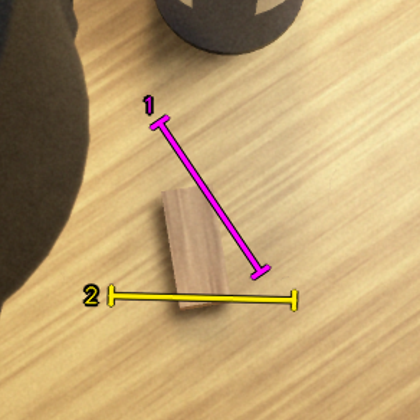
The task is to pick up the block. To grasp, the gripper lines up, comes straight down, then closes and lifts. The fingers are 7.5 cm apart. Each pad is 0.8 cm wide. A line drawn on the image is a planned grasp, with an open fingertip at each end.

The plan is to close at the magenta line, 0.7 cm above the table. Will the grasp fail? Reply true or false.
true
